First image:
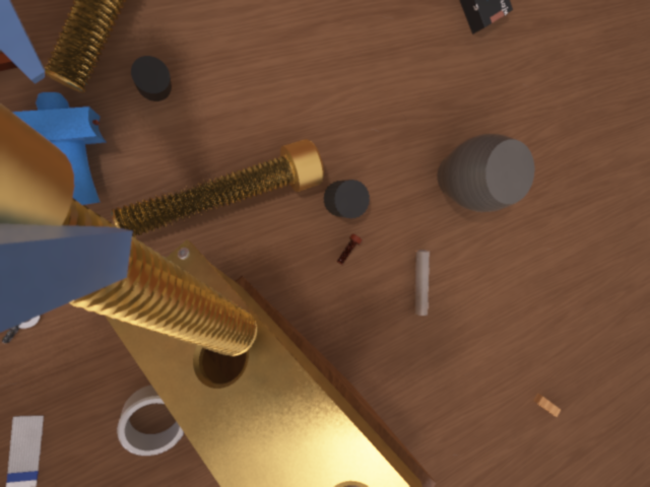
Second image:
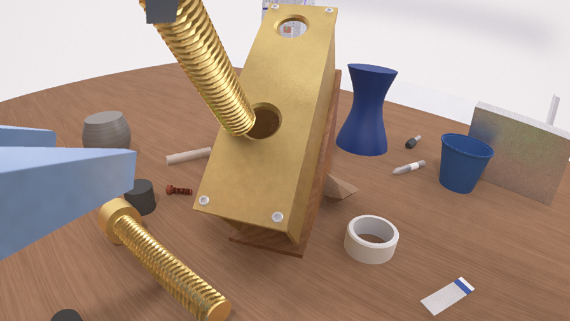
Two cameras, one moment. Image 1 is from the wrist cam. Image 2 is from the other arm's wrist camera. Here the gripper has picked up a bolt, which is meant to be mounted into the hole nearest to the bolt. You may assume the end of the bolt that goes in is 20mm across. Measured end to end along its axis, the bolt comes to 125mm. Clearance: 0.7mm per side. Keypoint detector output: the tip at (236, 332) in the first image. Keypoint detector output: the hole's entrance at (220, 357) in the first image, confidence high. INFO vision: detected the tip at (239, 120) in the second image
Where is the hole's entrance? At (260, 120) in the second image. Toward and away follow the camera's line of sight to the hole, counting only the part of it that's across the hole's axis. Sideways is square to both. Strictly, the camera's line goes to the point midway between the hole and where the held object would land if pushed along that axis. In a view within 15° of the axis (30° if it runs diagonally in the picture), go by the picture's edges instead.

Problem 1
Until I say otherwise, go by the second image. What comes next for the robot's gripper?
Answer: Move the bolt 11 mm to the right and 5 mm nearer to the camera. Then guide it straight in.
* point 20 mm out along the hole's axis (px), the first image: (198, 352)
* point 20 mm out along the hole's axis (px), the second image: (252, 100)
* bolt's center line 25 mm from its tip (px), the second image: (225, 97)
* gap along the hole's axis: 1 mm
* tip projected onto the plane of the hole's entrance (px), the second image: (239, 121)
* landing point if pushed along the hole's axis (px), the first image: (237, 333)
